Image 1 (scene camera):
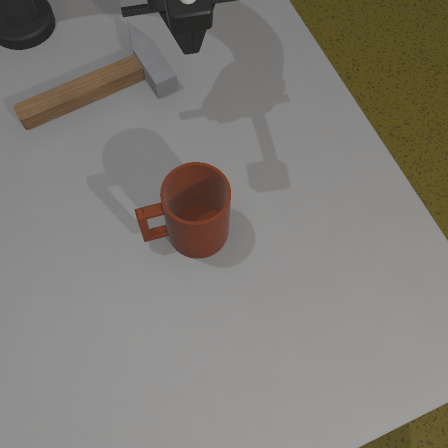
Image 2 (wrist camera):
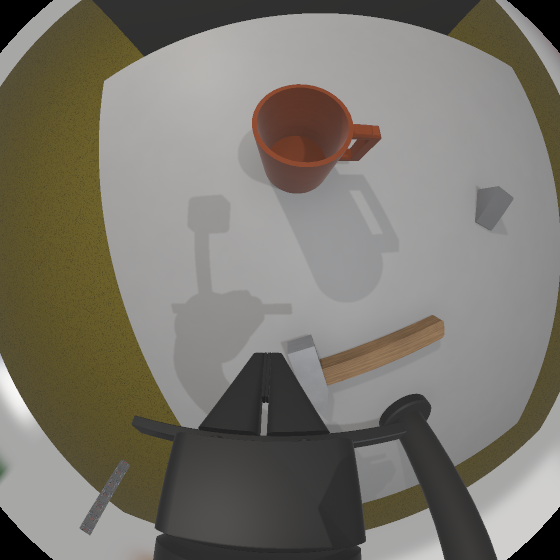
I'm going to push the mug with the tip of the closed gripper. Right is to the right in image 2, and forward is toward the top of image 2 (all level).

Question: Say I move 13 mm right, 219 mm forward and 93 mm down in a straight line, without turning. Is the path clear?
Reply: No
